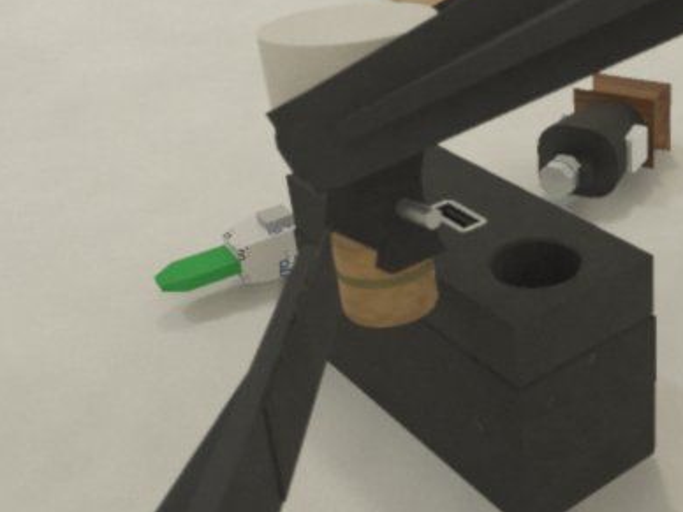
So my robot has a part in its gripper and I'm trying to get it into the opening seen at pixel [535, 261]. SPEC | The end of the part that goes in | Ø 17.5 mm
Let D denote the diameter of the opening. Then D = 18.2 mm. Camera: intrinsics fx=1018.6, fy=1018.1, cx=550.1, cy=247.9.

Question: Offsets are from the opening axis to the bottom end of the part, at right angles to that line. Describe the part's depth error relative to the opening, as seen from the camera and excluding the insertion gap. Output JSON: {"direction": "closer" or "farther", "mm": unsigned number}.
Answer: {"direction": "closer", "mm": 11.7}

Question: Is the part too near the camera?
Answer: Yes

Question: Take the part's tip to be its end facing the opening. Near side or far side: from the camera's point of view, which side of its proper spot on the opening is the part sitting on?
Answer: Near side

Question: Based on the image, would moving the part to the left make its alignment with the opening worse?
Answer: Yes

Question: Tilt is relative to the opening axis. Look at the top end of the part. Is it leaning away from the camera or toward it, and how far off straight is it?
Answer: Away from the camera, 5 degrees

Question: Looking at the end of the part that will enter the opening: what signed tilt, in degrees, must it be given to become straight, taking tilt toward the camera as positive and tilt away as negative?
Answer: -5°
